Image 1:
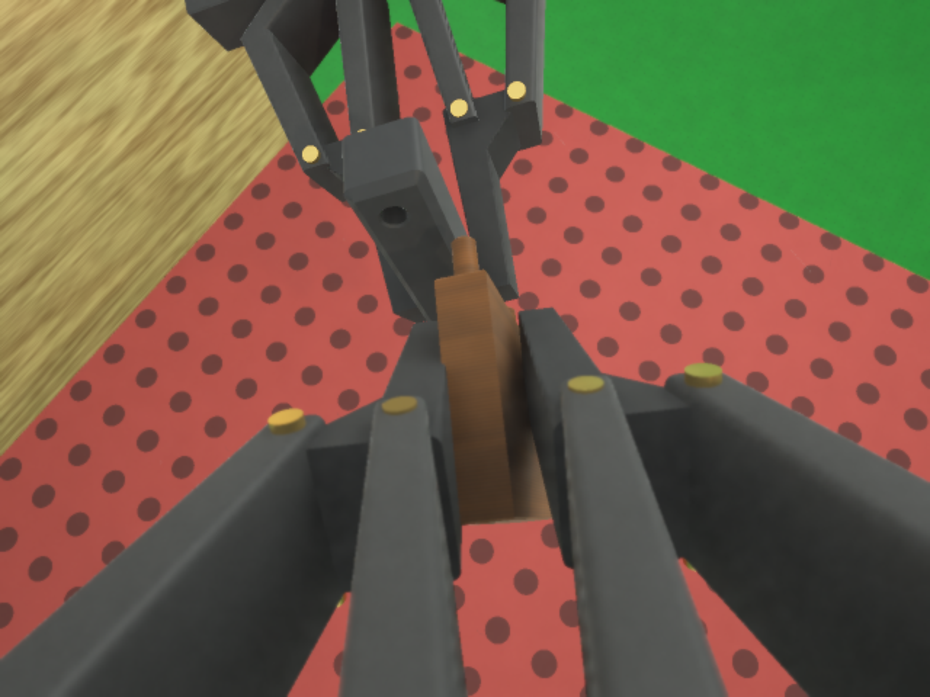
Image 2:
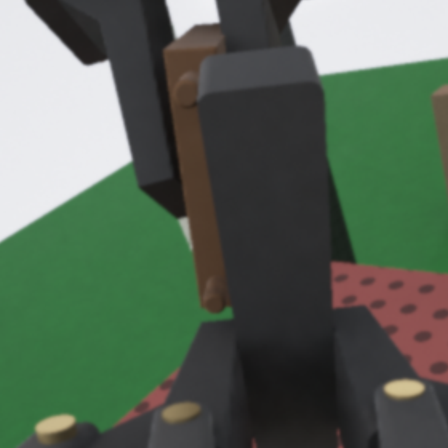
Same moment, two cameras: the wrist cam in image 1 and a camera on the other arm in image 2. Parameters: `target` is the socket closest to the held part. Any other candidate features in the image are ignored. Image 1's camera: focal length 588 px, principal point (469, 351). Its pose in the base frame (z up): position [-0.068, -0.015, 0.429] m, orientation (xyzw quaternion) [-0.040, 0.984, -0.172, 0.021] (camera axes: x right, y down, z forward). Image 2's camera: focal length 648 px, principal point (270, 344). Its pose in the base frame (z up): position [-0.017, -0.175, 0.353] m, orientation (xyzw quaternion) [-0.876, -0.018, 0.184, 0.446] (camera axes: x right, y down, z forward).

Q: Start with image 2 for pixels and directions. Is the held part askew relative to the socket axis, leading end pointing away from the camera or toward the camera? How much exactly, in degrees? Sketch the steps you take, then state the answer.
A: Leading end at (201, 209)
10 mm back along its center line: (207, 190)
If it were straight, that would be at (202, 182)
The difference has a component of 8.0 px away from the camera
At about 4.75 px/mm, that's 8.0 / 4.75 = 1.7 mm
Its tail end leans asin(1.7 / 10) = 10° that way, so its leading end points toward the camera
=> Toward, 10°
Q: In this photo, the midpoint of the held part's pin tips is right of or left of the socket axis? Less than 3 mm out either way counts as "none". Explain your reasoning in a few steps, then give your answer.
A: Leading end at (201, 209), socket at (277, 217)
Gap along the axis ≈ 6.0 mm
Pushed straight in, it lands at (200, 226)
Its miss has a component of 76.9 px left
Scale that way ≈ 5.81 px/mm
Offset = 76.9 / 5.81 = 13.2 mm
=> Left
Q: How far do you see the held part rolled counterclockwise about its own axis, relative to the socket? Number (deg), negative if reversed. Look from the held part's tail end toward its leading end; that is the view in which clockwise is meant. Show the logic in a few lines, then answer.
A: Across its leading end, its midline runs from (189, 209) to (213, 208)
Matched to the socket, that would run from (189, 210) to (213, 208)
So it's rolled about 1° counterclockwise
=> 1
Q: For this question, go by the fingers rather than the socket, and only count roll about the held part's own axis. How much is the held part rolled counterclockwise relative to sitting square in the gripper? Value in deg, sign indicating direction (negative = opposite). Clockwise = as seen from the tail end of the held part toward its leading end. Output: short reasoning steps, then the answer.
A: Across its leading end, its midline runs from (189, 209) to (213, 208)
Square in the fingers, that would run from (189, 212) to (213, 206)
So it's rolled about 11° counterclockwise
=> 11
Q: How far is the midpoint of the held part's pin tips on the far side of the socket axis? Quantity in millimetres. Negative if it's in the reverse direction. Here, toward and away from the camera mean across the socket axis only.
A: 1.6
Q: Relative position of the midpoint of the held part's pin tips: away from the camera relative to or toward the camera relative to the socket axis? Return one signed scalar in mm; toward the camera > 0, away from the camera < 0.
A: -1.6
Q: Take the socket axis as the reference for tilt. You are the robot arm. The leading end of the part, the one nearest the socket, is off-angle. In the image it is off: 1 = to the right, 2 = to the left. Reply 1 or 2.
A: 2
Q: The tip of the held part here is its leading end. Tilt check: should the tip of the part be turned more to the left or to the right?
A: right
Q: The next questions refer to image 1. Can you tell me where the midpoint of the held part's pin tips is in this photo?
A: (487, 279)
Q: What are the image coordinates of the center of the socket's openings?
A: (426, 271)
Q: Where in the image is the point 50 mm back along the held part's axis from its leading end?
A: (515, 517)
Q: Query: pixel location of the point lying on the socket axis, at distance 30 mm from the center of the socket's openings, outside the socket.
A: (439, 392)
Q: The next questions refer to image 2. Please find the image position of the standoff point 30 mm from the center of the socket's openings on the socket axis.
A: (268, 141)
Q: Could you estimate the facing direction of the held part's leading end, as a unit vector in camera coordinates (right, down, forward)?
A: [-0.04, 0.53, -0.85]
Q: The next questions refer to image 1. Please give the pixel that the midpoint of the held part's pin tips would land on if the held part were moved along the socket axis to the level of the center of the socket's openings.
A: (483, 257)
